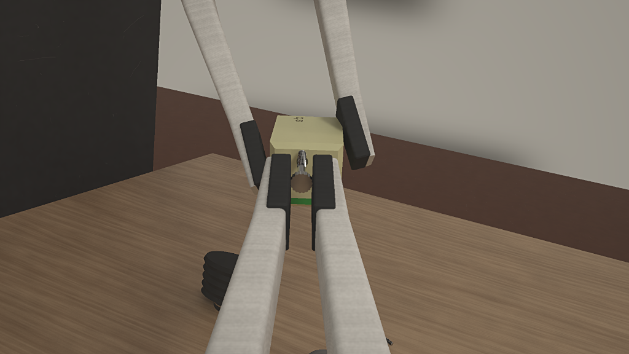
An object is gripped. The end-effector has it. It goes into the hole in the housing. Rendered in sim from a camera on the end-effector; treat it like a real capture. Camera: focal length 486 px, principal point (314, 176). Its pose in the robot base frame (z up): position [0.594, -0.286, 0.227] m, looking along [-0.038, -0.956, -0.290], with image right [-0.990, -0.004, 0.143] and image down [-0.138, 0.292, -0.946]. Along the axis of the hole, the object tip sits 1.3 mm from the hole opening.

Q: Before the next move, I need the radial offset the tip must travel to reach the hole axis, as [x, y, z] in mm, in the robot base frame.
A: [-0.5, -0.6, -3.6]

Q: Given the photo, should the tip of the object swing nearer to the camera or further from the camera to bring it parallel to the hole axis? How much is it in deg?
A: further, 3.0 deg

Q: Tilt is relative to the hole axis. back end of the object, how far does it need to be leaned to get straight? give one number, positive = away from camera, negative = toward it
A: -3.0°
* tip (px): (301, 153)
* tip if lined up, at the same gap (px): (302, 163)
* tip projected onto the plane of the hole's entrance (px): (302, 152)
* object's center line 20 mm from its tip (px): (301, 181)

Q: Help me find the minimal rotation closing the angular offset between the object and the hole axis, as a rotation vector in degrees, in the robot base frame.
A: [3, 0, -3]

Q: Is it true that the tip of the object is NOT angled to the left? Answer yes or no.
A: no

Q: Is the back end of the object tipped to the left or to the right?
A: right
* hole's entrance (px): (302, 161)

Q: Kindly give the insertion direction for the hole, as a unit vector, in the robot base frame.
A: [0.00, -0.99, 0.15]

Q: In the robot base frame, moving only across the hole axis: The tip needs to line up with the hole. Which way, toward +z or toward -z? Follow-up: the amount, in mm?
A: -z, 3.6 mm

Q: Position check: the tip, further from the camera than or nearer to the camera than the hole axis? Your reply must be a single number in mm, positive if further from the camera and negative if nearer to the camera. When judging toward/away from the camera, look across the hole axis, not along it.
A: -3.7

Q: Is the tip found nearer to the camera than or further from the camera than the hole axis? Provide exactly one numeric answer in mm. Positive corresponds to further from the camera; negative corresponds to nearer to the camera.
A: -3.7
